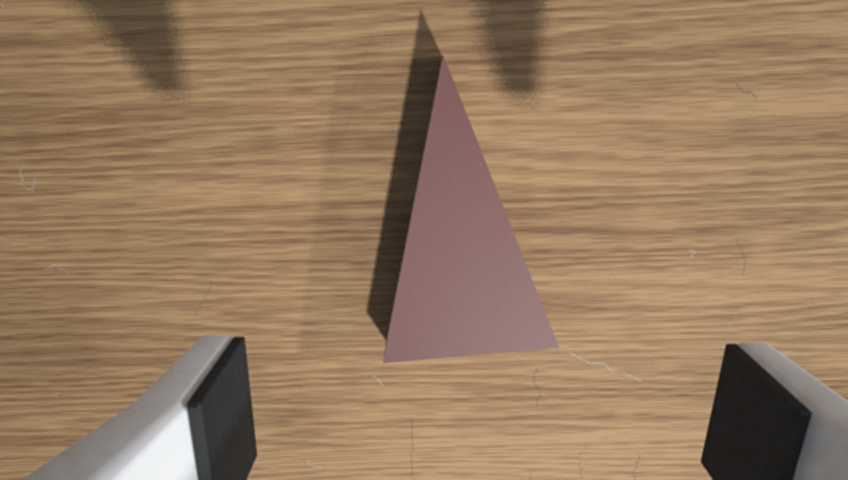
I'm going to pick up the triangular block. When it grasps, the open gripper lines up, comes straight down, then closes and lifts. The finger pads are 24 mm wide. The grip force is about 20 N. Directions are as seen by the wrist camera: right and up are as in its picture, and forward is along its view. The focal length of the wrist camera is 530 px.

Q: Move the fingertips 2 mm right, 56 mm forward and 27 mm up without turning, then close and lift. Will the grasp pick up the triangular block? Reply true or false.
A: true

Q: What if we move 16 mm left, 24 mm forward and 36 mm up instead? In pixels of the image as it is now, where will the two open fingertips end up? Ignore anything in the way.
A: (217, 199) and (579, 204)

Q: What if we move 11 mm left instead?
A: (185, 397) and (644, 404)
